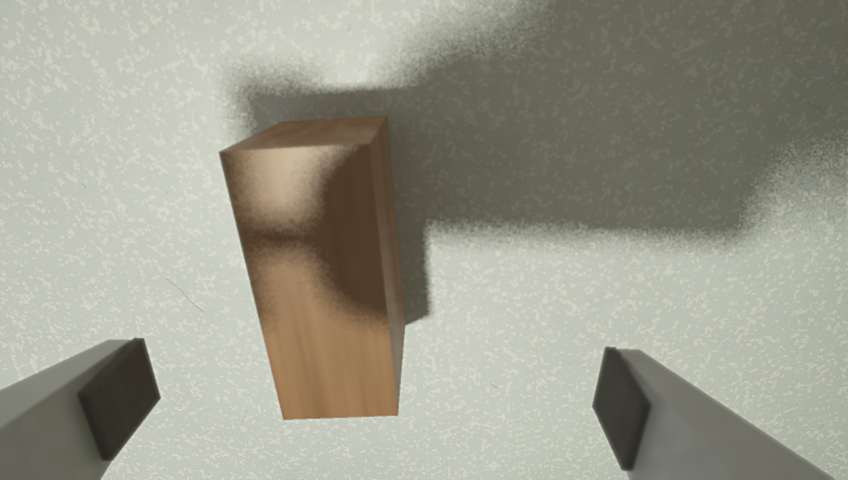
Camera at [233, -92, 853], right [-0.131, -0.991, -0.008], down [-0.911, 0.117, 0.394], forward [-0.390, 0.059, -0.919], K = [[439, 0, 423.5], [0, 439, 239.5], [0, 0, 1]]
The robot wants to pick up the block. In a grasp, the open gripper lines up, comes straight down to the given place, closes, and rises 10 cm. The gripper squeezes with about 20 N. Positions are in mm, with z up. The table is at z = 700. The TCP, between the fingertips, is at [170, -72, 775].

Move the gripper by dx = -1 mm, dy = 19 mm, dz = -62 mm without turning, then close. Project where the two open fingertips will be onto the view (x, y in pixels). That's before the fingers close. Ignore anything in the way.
[205, 259] and [481, 264]

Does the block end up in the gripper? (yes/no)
yes

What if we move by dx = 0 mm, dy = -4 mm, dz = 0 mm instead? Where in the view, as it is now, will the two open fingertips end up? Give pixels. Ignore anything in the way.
[171, 366] and [615, 374]

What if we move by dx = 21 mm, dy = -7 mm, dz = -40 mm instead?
[231, 214] and [575, 221]

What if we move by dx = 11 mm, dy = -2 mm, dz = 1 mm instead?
[142, 329] and [609, 338]

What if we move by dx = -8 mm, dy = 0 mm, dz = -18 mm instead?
[203, 346] and [572, 353]
